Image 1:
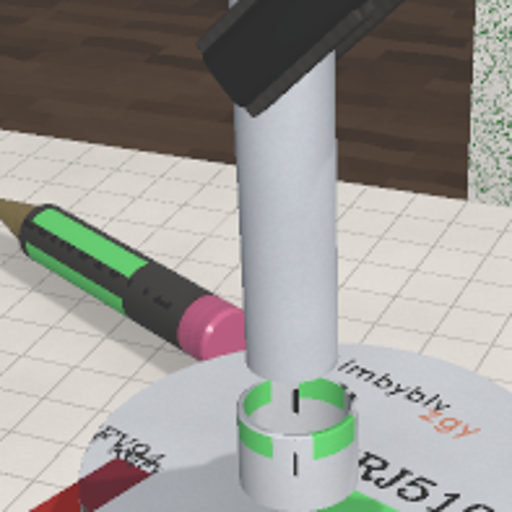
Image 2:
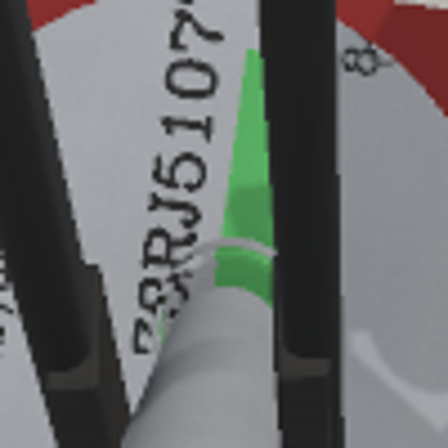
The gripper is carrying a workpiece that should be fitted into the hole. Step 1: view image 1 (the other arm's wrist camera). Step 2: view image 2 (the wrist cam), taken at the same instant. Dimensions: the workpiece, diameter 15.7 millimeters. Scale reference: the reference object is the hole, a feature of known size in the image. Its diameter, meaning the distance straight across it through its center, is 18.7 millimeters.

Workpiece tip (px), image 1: (292, 358)
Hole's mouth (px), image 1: (297, 403)
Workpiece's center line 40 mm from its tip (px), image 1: (285, 134)
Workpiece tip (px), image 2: (226, 346)
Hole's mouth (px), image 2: (228, 329)
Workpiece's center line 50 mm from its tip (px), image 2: (207, 435)
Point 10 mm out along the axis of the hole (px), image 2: (225, 342)
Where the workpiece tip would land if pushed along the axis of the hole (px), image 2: (228, 335)
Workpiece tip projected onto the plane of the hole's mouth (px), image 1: (293, 402)
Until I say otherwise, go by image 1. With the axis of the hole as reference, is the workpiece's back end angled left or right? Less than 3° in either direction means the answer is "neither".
neither
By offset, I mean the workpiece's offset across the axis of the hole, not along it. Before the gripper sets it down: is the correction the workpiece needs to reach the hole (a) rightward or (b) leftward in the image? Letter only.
a
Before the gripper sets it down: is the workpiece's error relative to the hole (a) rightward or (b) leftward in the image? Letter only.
b
